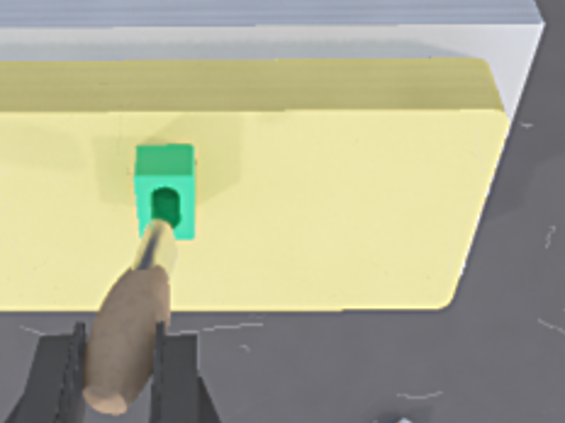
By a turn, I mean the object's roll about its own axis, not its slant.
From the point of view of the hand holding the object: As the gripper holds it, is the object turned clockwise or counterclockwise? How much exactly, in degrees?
Counterclockwise, 11 degrees
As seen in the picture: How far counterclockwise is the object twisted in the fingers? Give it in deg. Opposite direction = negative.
+11
